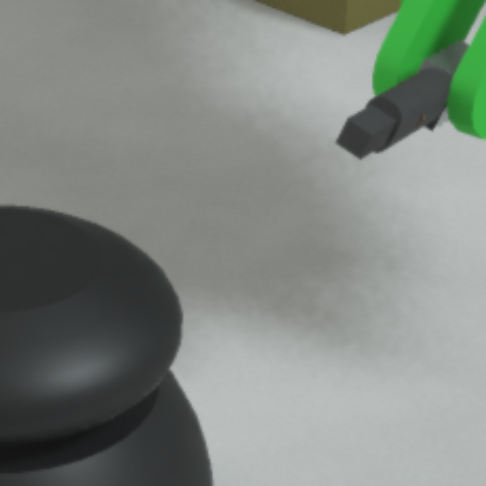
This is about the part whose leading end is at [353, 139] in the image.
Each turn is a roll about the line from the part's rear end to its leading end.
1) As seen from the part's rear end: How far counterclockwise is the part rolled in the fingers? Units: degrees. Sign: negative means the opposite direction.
19
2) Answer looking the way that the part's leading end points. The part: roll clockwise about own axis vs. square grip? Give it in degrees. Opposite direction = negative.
-19
